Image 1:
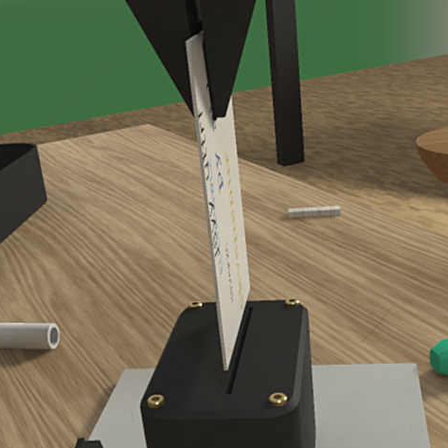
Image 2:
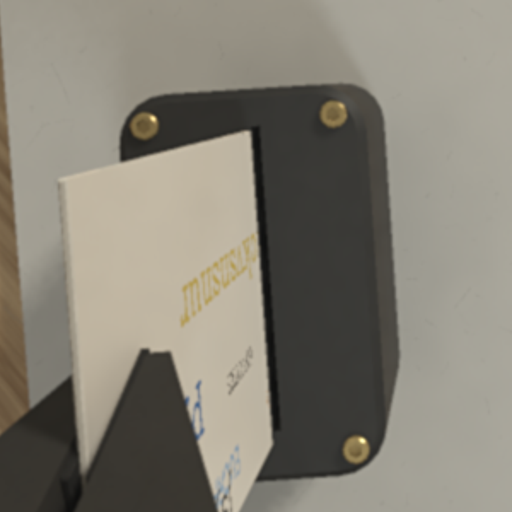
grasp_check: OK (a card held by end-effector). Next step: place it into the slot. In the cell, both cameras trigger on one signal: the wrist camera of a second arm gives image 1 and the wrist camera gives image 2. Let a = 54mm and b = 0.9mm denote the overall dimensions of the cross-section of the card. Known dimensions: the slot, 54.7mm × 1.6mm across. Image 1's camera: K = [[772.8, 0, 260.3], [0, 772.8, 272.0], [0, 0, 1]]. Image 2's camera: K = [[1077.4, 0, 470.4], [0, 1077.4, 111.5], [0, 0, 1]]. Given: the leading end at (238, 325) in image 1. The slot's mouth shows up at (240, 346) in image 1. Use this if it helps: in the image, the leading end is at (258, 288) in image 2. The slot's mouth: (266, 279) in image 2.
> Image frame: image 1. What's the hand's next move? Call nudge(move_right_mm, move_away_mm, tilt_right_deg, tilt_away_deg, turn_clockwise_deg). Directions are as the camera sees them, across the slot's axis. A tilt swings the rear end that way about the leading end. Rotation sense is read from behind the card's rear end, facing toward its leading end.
nudge(0.1, 0.3, 0, 0, 0)
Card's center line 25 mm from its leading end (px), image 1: (230, 247)
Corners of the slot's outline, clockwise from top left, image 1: (248, 308), (252, 308), (231, 392), (226, 392)
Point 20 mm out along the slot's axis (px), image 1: (234, 286)
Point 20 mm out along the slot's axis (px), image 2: (244, 302)
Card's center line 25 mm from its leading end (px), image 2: (227, 322)
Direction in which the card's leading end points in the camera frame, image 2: [-0.01, -0.03, 1.00]
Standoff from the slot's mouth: 7.3 mm
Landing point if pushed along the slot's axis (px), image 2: (266, 280)
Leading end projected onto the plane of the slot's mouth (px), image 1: (240, 346)
